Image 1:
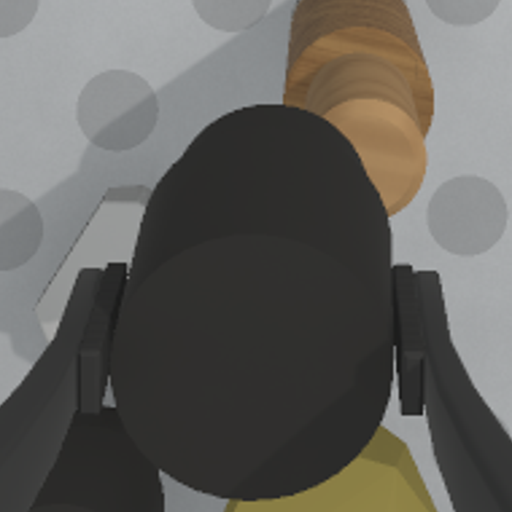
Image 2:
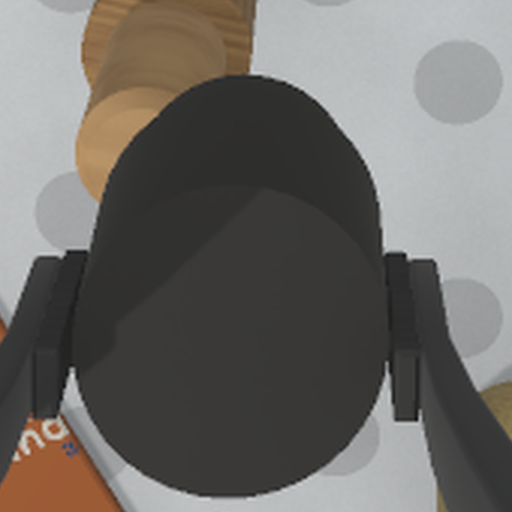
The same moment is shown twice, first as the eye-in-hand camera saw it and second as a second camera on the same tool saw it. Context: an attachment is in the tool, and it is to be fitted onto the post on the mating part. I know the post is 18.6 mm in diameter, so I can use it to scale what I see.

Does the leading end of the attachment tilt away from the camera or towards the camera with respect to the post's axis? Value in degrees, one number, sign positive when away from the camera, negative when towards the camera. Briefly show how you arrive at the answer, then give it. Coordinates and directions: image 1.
Leading end at (270, 198)
30 mm back along its center line: (258, 307)
If it were straight, that would be at (262, 279)
The difference has a component of 29.4 px away from the camera
At about 8.29 px/mm, that's 29.4 / 8.29 = 3.5 mm
Its rear end leans asin(3.5 / 30) = 7° that way, so its leading end points towards the camera
Final answer: -7

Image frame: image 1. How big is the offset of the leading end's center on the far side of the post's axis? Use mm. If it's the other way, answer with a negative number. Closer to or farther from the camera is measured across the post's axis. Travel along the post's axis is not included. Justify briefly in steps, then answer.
Image 1: leading end at (270, 198), post at (365, 164)
Image 2: leading end at (243, 183), post at (142, 160)
Let g be the gap along the axis, d the offset away from image 1's camera, and s the offset to the right in image 1
s ≈ -13.7 mm
In image 1 it looks 3.1 mm out along the axis: 0.29 g + 0.95 d + 0.1 s = 3.1
In image 2 it looks 0.3 mm out along the axis: 0.45 g - 0.87 d + 0.19 s = 0.3
Solving: g = 9.8 mm, d = 1.7 mm
Final answer: 1.7

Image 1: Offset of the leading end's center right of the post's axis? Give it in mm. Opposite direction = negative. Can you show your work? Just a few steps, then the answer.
Leading end at (270, 198), post at (365, 164)
Gap along the axis ≈ 9.8 mm
Pushed straight on, it lands at (273, 176)
Its miss has a component of 92.2 px left
Scale that way ≈ 6.73 px/mm
Offset = 92.2 / 6.73 = 13.7 mm
Final answer: -13.7
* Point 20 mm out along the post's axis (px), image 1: (370, 209)
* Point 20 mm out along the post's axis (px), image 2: (125, 238)
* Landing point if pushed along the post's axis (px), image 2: (246, 147)
